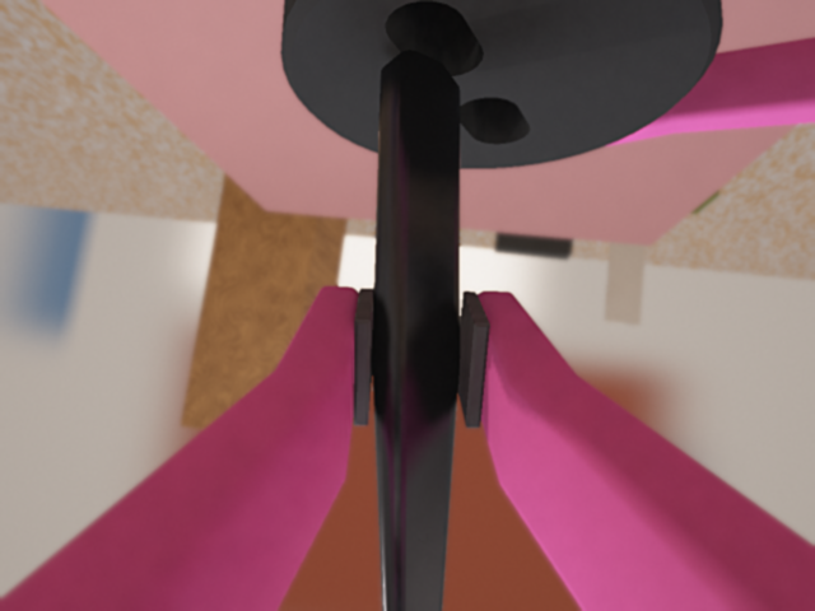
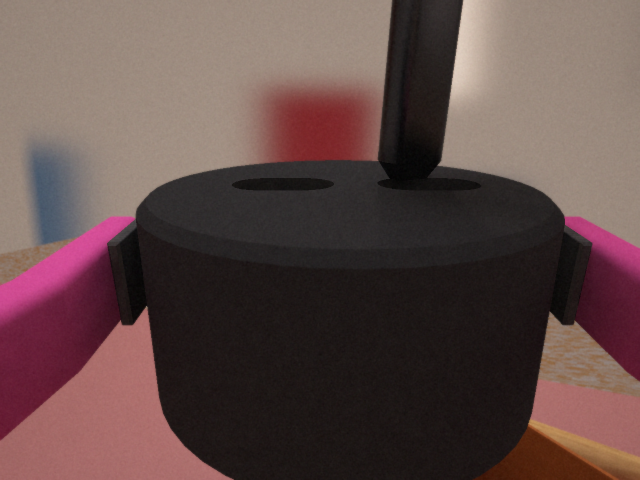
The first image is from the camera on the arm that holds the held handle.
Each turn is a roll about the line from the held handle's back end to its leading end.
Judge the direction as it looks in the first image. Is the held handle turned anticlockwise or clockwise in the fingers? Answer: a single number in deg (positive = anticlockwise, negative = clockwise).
-31
